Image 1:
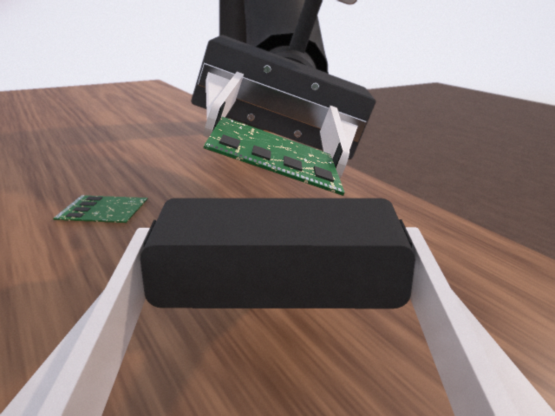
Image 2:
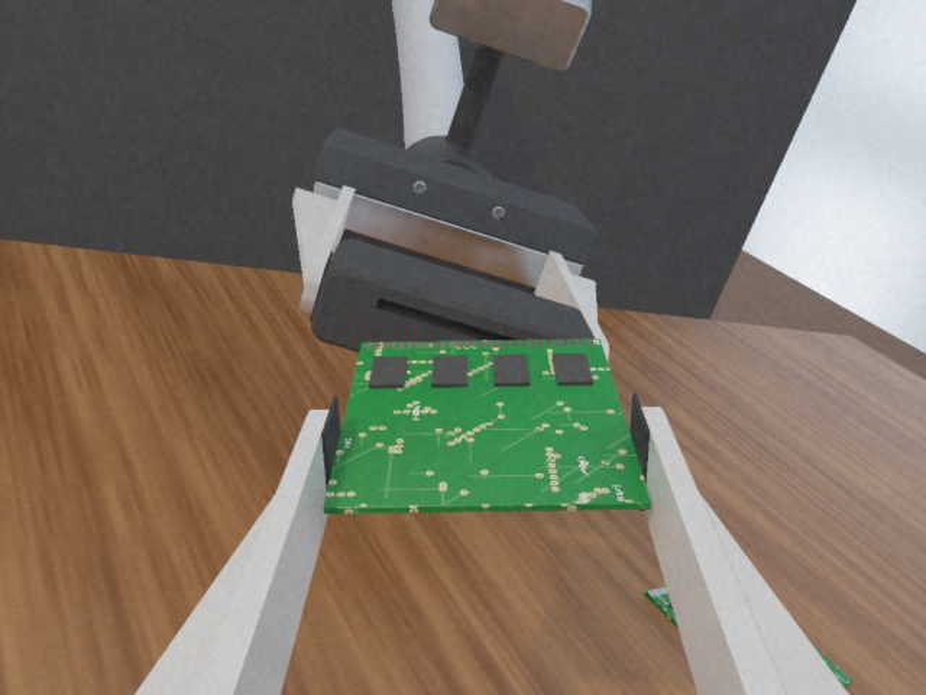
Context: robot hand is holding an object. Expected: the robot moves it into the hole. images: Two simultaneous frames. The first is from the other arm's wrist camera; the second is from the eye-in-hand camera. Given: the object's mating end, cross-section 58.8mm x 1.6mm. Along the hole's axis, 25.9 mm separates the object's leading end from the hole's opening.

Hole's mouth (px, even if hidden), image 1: (263, 212)
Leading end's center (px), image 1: (274, 170)
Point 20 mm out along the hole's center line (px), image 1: (265, 190)
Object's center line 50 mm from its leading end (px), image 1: (276, 144)
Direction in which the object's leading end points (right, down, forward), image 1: [-0.01, 0.32, -0.95]
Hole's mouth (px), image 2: (482, 334)
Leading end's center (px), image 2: (480, 343)
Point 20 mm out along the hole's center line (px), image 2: (486, 359)
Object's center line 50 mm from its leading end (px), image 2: (485, 453)
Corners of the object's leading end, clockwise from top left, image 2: (365, 342), (596, 338), (596, 344), (365, 347)
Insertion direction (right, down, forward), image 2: [-0.03, -0.34, 0.94]
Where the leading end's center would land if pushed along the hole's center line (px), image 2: (475, 311)
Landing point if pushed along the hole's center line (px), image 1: (274, 197)
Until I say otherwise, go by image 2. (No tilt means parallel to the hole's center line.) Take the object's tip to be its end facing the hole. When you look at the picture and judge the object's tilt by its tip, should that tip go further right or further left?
The tip should go further left.
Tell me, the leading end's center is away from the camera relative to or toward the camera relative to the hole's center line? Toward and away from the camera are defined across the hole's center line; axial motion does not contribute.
Toward
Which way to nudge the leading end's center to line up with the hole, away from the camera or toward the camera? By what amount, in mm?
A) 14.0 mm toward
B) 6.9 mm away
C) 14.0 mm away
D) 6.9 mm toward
B
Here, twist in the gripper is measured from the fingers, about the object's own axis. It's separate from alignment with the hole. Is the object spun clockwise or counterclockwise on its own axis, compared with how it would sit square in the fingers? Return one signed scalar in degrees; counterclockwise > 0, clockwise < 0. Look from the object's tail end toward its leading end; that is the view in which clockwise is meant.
0
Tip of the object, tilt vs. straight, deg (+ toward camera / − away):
6°
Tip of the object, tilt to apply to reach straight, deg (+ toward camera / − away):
-6°
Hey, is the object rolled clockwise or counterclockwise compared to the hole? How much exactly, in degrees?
Counterclockwise, 19°
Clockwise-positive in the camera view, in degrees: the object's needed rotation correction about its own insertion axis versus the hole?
19°
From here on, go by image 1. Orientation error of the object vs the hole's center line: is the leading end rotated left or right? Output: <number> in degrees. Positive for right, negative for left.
0
